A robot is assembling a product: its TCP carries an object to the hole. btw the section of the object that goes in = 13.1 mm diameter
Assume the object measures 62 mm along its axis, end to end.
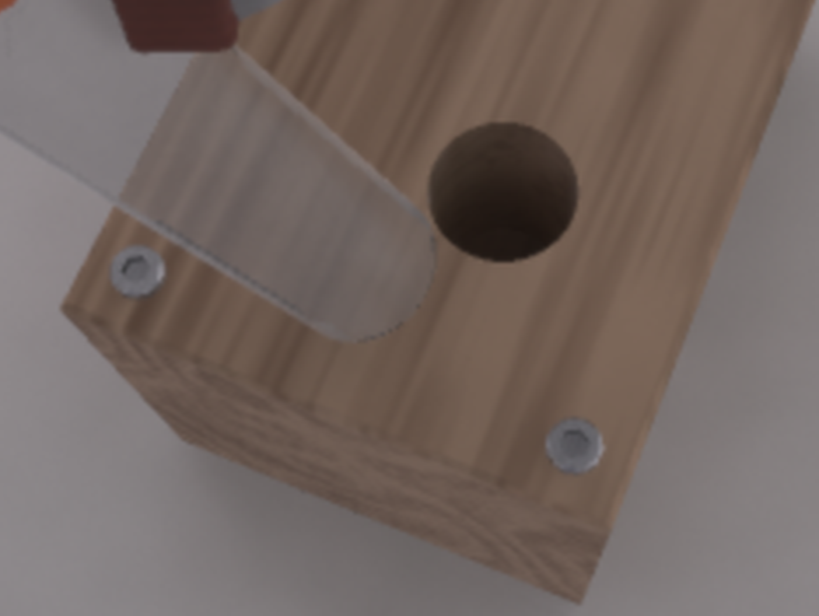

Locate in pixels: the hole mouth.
(502, 191)
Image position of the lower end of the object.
(368, 269)
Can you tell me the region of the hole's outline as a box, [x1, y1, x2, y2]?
[427, 122, 578, 262]
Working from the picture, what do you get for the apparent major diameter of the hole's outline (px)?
152 px
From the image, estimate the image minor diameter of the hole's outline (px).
139 px
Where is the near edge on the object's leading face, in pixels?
(373, 336)
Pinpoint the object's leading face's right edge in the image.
(433, 252)
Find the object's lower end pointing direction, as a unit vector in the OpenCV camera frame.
[0.36, 0.31, 0.88]
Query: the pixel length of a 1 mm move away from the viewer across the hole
10.2
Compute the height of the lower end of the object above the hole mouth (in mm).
9 mm
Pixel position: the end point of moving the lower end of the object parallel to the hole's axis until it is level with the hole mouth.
(377, 304)
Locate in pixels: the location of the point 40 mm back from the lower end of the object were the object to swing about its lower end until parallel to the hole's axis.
(305, 34)
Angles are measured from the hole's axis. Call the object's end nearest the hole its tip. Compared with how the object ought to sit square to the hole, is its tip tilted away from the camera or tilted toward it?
Toward it
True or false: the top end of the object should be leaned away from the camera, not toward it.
False
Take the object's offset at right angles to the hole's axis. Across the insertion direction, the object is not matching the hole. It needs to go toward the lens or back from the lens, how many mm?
Back from the lens, 9 mm.
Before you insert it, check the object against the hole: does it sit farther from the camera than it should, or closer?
Closer
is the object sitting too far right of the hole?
no
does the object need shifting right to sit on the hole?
yes
